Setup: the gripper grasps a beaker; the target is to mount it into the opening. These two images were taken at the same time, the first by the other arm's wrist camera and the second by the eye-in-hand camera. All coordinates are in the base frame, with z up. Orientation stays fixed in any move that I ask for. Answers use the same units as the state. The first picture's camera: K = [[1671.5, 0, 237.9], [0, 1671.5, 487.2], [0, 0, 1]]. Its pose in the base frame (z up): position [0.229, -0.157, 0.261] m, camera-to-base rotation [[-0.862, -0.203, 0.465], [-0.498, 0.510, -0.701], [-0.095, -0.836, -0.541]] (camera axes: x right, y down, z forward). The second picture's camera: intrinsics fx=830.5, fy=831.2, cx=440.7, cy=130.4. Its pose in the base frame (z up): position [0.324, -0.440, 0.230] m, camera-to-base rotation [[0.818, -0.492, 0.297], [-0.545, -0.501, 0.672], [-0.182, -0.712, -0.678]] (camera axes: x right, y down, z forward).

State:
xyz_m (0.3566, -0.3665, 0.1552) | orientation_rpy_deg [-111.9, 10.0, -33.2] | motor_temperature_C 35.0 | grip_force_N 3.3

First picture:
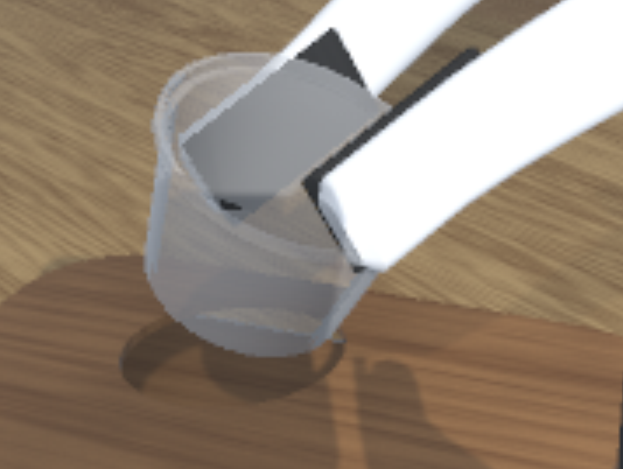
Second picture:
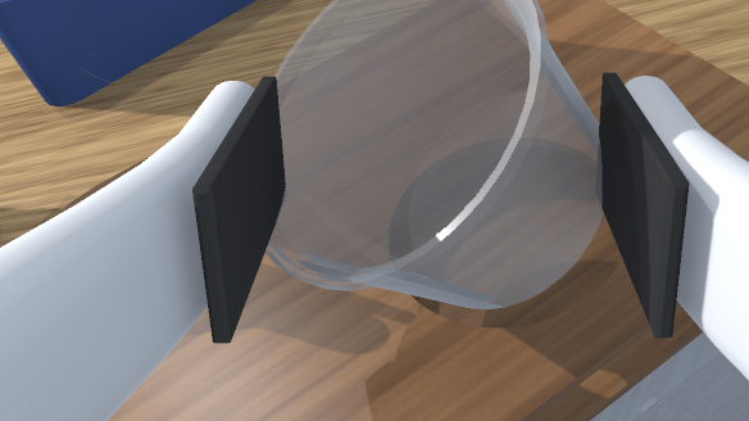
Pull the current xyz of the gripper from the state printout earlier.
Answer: (0.3566, -0.3665, 0.1552)
